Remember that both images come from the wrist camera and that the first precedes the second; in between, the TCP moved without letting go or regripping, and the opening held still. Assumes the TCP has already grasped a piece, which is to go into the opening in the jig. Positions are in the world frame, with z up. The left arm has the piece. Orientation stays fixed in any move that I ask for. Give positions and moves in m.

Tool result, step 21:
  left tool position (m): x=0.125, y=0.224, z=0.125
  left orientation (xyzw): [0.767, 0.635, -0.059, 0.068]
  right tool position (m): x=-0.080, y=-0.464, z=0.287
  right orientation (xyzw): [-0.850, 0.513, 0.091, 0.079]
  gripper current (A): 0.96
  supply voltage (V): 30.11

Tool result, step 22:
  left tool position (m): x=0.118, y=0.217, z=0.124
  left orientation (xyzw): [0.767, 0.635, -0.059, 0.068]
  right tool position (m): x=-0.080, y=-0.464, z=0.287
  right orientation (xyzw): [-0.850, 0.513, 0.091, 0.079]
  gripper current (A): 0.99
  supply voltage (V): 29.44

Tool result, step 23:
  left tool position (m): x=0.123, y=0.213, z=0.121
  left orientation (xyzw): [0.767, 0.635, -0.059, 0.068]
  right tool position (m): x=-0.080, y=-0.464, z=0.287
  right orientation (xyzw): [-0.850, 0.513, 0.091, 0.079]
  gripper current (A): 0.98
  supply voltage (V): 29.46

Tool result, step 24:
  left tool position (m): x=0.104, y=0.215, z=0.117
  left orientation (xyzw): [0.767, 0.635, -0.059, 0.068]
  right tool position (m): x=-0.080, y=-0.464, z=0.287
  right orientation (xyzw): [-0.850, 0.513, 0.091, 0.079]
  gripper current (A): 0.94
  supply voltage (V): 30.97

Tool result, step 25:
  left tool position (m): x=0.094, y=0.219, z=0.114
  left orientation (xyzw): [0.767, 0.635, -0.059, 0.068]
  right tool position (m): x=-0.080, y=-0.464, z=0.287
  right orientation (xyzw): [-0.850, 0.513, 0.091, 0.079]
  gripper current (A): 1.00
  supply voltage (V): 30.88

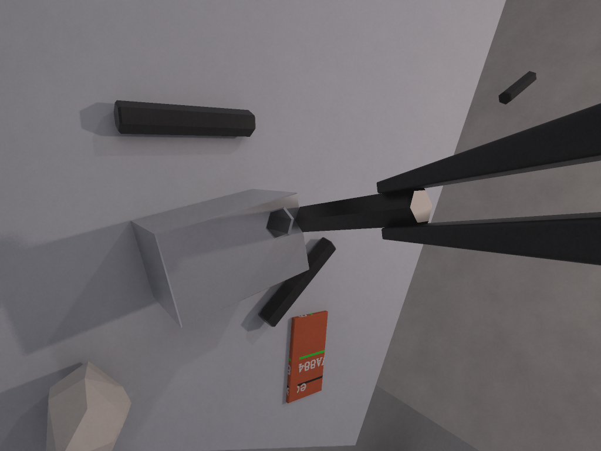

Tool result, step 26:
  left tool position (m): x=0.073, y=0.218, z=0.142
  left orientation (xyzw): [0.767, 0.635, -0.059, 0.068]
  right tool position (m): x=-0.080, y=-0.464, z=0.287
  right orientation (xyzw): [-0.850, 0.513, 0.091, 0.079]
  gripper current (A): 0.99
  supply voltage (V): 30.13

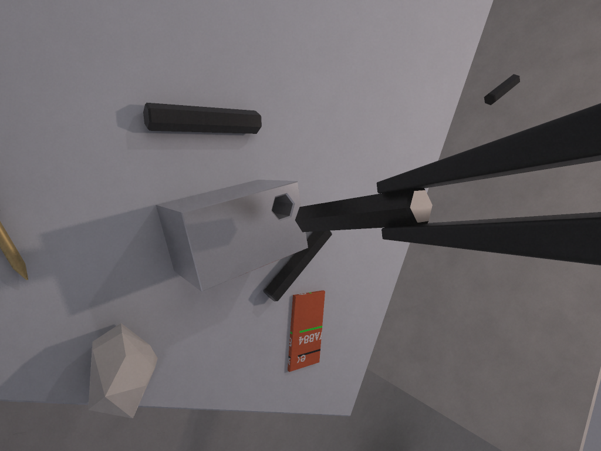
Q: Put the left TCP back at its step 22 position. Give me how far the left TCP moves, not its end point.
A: x=0.045, y=-0.001, z=-0.018
